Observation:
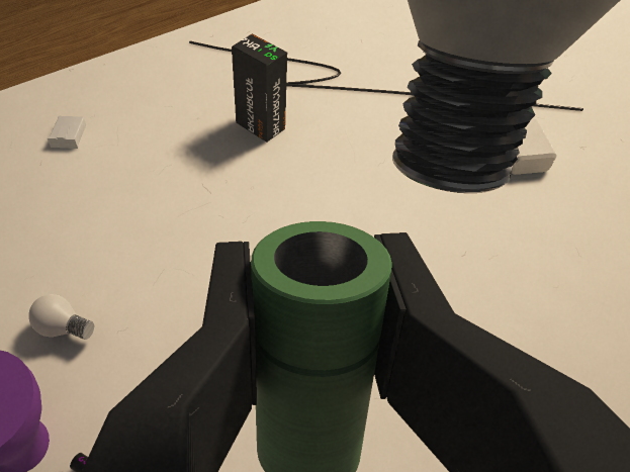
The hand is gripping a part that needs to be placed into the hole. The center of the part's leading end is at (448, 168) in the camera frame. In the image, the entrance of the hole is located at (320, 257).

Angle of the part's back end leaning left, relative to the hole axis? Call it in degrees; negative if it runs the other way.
-5
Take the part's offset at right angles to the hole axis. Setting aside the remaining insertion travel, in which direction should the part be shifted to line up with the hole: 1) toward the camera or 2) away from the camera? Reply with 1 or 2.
2
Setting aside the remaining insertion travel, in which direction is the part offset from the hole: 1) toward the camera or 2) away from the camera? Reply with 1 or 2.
1
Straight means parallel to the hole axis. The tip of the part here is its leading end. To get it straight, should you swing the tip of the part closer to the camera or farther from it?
farther
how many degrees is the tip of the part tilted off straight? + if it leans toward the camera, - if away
+3°
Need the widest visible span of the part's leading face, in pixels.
118
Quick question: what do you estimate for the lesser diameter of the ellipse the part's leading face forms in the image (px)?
45
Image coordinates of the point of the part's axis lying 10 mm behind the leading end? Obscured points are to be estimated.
(479, 67)
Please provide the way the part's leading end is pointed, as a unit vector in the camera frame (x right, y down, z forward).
[-0.04, 0.78, 0.62]
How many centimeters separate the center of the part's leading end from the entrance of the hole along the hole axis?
2.03 cm
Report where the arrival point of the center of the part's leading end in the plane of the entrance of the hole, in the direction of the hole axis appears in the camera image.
(416, 316)
